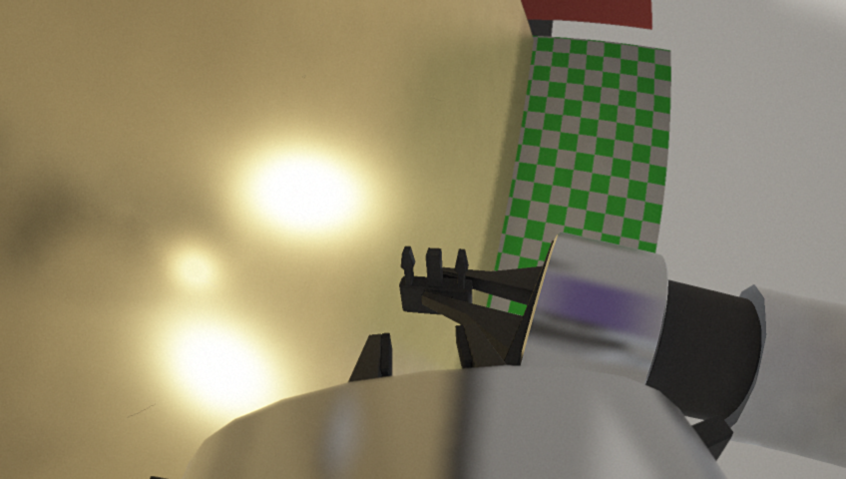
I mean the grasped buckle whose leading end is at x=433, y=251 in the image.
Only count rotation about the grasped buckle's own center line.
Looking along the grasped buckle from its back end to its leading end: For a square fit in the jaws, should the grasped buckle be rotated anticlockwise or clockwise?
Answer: Anticlockwise
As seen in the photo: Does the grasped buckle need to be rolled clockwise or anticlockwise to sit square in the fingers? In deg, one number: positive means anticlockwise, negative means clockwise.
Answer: -16
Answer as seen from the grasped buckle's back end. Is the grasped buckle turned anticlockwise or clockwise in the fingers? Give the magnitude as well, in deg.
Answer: Clockwise, 16°
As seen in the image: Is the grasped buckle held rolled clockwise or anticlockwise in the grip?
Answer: Anticlockwise
